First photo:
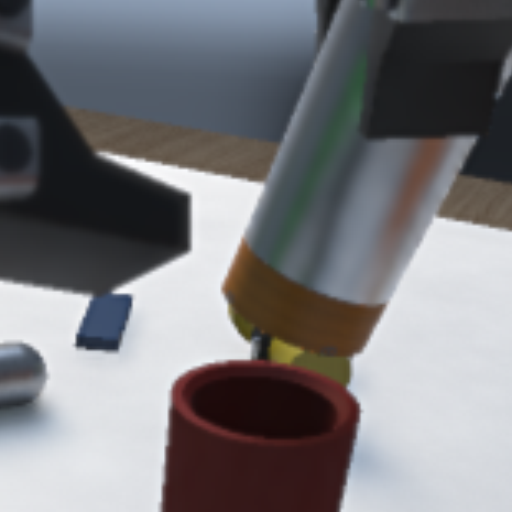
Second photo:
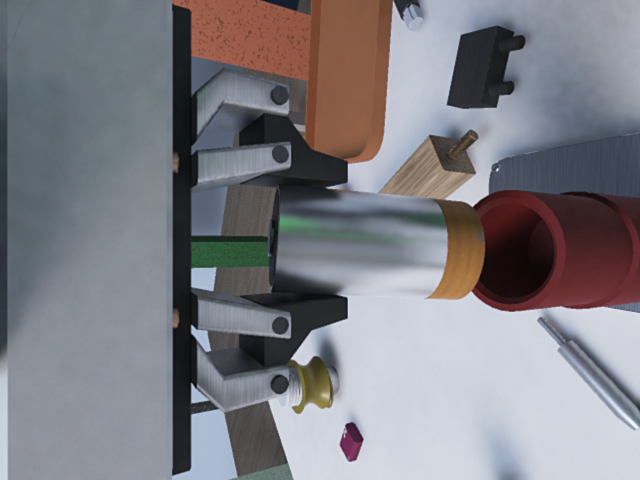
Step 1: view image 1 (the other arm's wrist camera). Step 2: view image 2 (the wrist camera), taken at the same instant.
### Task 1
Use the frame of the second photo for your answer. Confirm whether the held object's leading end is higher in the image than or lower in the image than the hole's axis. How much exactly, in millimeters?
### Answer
0.2 mm higher

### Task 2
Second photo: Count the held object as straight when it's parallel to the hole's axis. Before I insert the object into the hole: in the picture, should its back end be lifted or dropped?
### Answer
Dropped

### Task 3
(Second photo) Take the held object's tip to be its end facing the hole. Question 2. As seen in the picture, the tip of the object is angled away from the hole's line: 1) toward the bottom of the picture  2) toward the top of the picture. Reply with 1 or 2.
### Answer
1

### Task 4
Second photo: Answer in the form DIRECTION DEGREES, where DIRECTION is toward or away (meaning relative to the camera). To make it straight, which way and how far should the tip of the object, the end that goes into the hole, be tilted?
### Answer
away 16

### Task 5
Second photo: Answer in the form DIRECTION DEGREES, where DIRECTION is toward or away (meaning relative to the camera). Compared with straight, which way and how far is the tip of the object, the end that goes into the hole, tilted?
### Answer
toward 16

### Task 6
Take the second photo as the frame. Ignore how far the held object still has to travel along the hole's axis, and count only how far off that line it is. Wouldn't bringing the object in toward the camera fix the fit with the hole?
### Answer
Yes

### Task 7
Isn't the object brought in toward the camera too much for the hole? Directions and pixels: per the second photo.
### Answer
No
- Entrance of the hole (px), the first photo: (265, 399)
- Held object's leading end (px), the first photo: (293, 316)
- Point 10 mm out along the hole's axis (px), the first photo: (271, 357)
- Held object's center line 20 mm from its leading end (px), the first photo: (335, 227)
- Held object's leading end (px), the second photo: (455, 250)
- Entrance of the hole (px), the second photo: (503, 250)
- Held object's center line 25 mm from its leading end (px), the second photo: (384, 245)
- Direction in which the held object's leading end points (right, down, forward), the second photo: [0.98, 0.07, 0.19]
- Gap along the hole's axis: 19.5 mm
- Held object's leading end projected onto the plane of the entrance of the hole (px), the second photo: (495, 250)
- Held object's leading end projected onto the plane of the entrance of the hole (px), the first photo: (280, 400)
